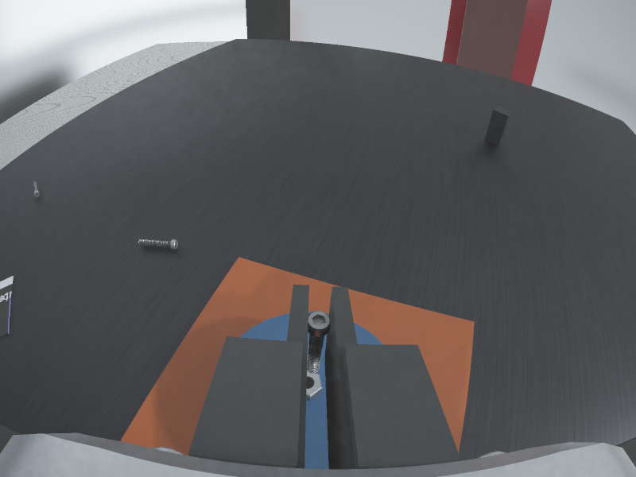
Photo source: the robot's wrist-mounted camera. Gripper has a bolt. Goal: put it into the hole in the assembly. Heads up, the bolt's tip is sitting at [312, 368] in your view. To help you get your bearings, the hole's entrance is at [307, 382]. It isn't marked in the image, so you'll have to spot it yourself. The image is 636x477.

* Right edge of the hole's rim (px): [314, 382]
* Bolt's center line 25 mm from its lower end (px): [318, 326]
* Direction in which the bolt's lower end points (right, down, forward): [-0.07, 0.72, 0.69]
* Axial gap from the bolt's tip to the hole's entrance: 22.6 mm
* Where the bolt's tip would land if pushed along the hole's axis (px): [312, 393]

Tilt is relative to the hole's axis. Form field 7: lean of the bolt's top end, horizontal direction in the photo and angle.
Right, 2°

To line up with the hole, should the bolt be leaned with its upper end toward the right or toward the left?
Its upper end should be leaned toward the left.

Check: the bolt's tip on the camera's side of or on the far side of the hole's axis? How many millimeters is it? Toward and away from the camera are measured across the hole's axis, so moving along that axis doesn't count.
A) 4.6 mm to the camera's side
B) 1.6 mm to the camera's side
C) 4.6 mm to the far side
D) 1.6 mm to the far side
A

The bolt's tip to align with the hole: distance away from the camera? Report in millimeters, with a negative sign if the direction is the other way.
4.6

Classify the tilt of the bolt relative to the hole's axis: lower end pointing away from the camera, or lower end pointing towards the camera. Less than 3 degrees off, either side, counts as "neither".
neither
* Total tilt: 2 degrees
